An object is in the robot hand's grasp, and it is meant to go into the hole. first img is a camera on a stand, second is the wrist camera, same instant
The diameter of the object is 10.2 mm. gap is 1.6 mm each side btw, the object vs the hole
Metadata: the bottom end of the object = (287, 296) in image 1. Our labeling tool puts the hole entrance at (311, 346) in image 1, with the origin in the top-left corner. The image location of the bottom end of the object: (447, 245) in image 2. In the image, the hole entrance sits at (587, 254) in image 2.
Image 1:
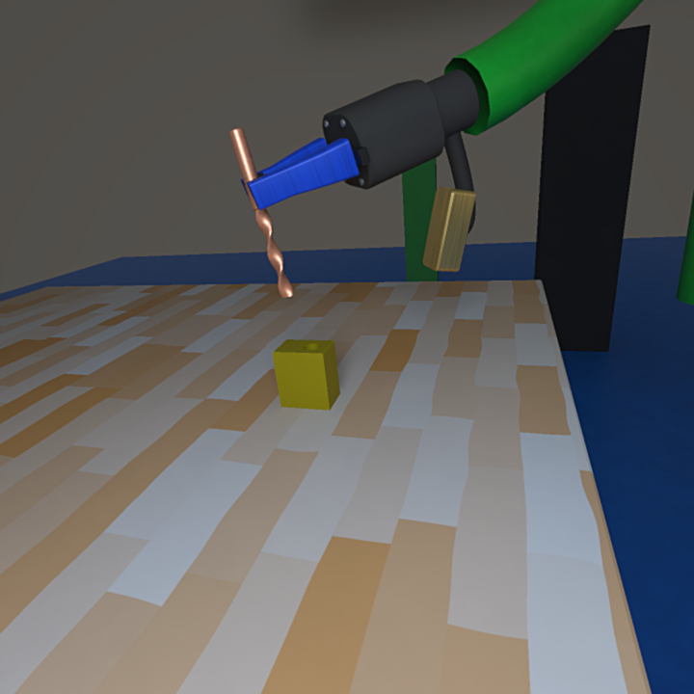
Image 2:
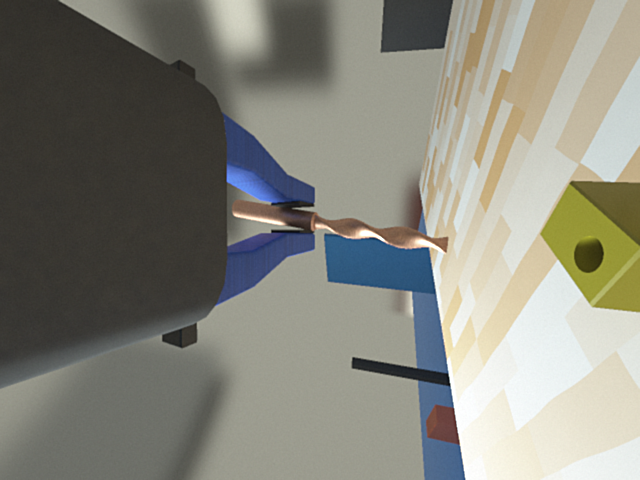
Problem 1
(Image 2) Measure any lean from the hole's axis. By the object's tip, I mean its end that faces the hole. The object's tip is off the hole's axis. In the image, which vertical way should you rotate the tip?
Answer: Up
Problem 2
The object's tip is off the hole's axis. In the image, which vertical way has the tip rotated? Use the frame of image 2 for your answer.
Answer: Down
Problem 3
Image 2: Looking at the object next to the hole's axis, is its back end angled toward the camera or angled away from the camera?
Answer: Away
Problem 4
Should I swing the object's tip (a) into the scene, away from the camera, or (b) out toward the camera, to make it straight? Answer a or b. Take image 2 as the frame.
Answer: a
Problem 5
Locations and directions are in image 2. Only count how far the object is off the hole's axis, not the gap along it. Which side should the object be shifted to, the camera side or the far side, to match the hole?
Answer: The camera side, 14 mm.
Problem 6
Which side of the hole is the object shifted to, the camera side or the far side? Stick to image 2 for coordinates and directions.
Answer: The far side, 14 mm.
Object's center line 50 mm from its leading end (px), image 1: (266, 229)
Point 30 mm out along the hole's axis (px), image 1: (307, 310)
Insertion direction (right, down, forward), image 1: [0.09, 0.92, 0.38]
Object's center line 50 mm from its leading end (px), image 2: (341, 226)
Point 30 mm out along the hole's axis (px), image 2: (495, 247)
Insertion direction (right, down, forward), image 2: [0.98, 0.08, -0.21]
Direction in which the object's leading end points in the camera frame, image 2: [0.92, 0.18, -0.33]
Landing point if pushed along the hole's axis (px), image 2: (561, 254)
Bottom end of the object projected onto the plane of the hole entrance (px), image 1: (295, 350)
